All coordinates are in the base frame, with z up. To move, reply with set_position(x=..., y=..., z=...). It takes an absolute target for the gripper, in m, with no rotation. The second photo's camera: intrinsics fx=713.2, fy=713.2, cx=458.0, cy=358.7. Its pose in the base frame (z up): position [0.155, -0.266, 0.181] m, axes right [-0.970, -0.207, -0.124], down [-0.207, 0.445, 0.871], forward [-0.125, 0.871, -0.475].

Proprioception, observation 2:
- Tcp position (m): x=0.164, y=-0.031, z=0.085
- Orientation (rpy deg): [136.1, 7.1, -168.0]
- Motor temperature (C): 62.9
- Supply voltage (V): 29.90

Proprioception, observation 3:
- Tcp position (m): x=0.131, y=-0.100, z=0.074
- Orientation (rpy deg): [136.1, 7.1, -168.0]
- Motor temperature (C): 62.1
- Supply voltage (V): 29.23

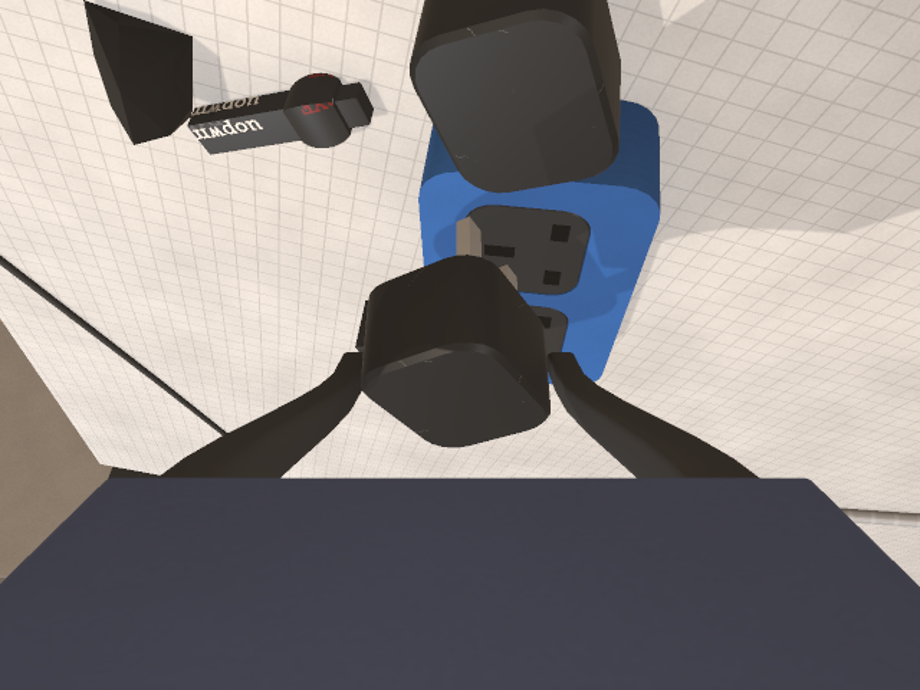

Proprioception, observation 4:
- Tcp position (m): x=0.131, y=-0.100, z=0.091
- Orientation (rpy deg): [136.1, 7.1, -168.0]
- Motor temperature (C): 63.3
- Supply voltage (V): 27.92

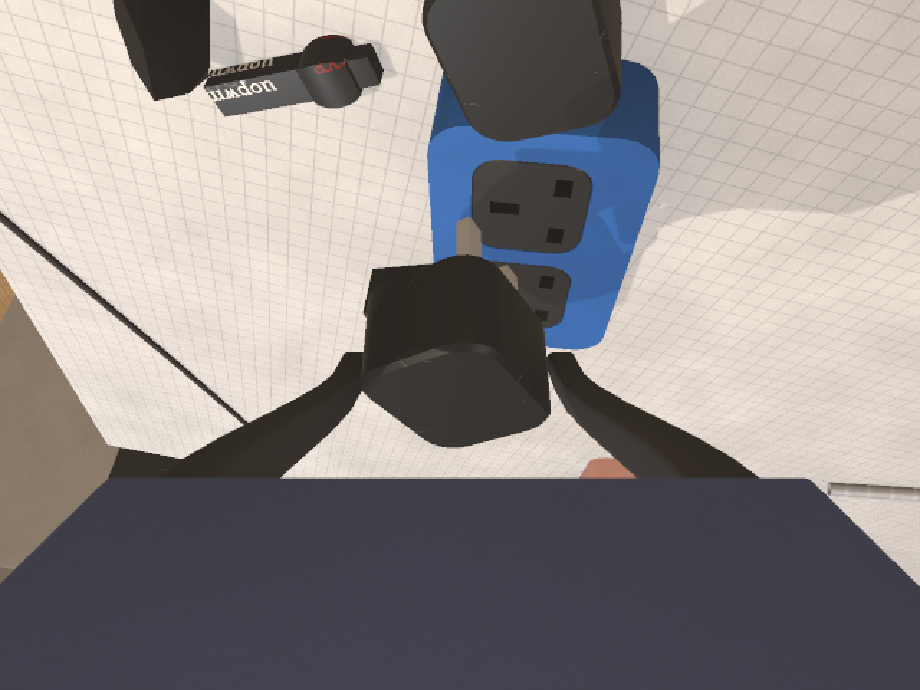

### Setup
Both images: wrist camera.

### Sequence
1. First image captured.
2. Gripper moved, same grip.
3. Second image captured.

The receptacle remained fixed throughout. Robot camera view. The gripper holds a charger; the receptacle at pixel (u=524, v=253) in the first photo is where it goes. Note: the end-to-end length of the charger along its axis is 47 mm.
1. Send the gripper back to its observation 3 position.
set_position(x=0.131, y=-0.100, z=0.074)
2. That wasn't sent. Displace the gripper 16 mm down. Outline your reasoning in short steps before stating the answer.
Now at x=0.131, y=-0.100, z=0.091
Move by x=0.000, y=0.000, z=-0.016
x: 0.131 + 0.000 = 0.131
y: -0.100 + 0.000 = -0.100
z: 0.091 - 0.016 = 0.075
Answer: set_position(x=0.131, y=-0.100, z=0.075)
